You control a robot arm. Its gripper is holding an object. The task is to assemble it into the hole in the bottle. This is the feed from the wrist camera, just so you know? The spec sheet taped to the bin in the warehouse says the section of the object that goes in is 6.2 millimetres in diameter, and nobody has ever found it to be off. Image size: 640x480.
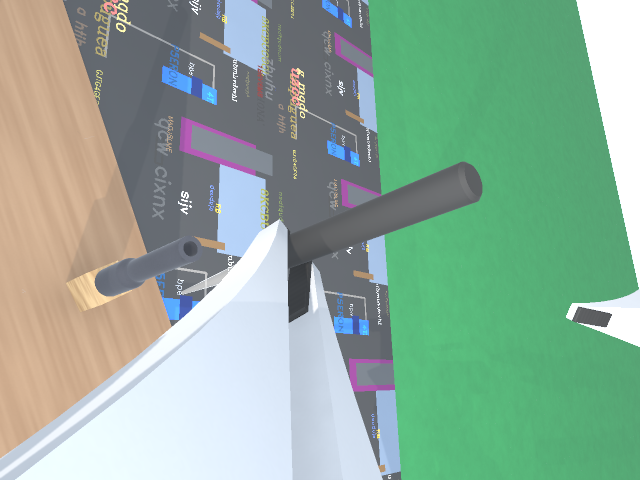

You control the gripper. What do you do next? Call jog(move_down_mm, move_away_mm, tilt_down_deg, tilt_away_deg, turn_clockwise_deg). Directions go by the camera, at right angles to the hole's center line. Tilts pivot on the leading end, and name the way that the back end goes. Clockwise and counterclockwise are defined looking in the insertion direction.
jog(-15.5, 14.4, 2, -1, 0)
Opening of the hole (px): [190, 248]
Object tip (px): [182, 292]
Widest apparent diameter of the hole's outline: 16 px
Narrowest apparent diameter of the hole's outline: 14 px
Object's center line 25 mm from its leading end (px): [219, 278]
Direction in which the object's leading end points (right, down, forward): [-0.71, 0.27, 0.65]
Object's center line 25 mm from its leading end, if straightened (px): [219, 281]
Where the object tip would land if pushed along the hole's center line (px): [174, 295]
